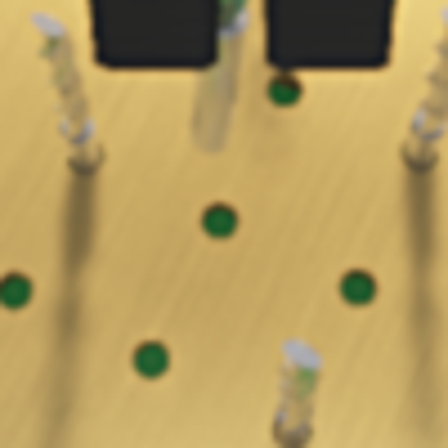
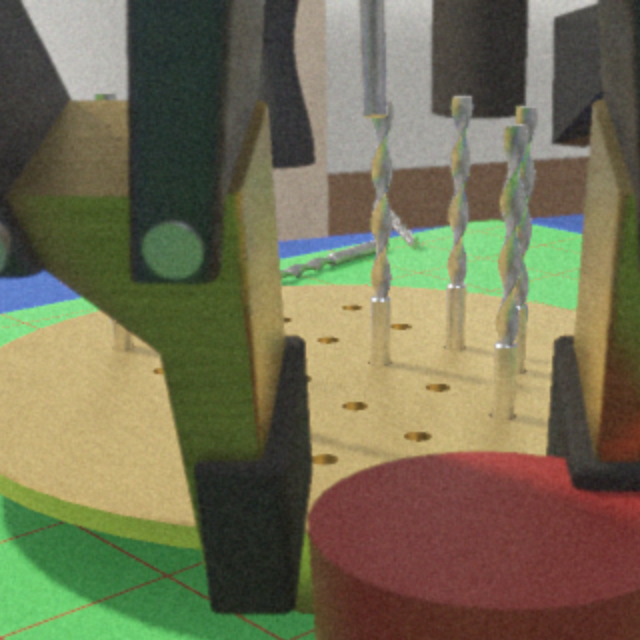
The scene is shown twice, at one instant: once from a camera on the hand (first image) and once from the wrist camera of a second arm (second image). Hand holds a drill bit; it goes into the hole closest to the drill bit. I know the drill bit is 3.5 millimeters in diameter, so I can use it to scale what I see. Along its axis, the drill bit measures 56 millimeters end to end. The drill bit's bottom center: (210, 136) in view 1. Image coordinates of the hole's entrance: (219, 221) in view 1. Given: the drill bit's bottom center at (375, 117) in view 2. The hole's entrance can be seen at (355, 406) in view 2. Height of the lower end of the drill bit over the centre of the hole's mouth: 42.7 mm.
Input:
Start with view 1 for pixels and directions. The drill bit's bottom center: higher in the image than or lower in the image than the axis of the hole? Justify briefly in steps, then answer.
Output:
Bottom at (210, 136), hole at (219, 221)
Gap along the axis ≈ 42.7 mm
Pushed straight in, it lands at (218, 252)
Its miss has a component of 31.1 px toward the bottom of the picture
Scale that way ≈ 9.52 px/mm
Offset = 31.1 / 9.52 = 3.3 mm
=> Lower

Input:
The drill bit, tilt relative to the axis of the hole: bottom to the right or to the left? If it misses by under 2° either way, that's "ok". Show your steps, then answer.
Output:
Bottom at (210, 136)
20 mm back along its center line: (222, 42)
If it were straight, that would be at (205, 61)
The difference has a component of 16.9 px to the right
At about 13.4 px/mm, that's 16.9 / 13.4 = 1.3 mm
Its top leans asin(1.3 / 20) = 4° that way, so its bottom points to the left
=> Left

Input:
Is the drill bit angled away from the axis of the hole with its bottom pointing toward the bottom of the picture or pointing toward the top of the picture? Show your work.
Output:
Bottom at (210, 136)
20 mm back along its center line: (222, 42)
If it were straight, that would be at (205, 61)
The difference has a component of 19.4 px toward the top of the picture
At about 12.76 px/mm, that's 19.4 / 12.76 = 1.5 mm
Its top leans asin(1.5 / 20) = 4° that way, so its bottom points toward the bottom of the picture
=> Down

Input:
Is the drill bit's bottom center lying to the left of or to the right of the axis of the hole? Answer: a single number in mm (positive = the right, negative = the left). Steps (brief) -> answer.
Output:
Bottom at (210, 136), hole at (219, 221)
Gap along the axis ≈ 42.7 mm
Pushed straight in, it lands at (218, 252)
Its miss has a component of 1.6 px to the left
Scale that way ≈ 9.61 px/mm
Offset = 1.6 / 9.61 = 0.2 mm
=> -0.2
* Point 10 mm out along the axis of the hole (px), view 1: (218, 197)
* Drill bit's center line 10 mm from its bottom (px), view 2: (372, 41)
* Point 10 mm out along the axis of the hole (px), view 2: (355, 342)
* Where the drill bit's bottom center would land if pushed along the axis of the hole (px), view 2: (373, 409)
